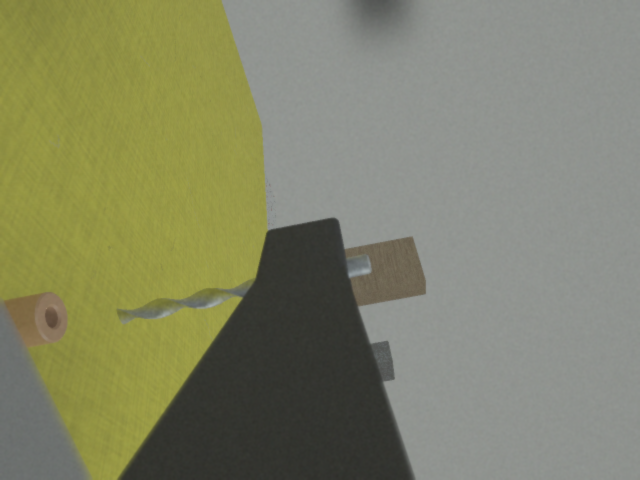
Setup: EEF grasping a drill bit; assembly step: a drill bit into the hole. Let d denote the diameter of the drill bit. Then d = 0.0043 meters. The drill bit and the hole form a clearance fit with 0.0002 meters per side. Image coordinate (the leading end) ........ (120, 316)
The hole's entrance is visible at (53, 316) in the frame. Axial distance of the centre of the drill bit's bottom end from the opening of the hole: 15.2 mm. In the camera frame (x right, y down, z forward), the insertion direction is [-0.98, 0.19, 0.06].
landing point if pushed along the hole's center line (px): (54, 328)
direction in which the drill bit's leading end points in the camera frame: [-0.98, 0.21, 0.02]
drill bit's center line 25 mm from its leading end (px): (233, 292)
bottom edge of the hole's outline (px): (54, 327)
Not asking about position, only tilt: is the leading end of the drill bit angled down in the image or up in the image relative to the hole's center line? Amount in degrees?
1.5 degrees down
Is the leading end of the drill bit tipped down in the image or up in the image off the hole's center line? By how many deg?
1.5 degrees down
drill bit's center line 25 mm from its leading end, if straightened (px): (232, 295)
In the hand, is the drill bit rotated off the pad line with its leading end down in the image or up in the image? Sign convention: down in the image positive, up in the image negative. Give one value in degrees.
+0.2
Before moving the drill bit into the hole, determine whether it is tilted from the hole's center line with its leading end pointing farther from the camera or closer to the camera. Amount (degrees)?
2.5 degrees closer
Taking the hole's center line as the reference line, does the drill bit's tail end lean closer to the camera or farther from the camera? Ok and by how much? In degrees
2.5 degrees farther
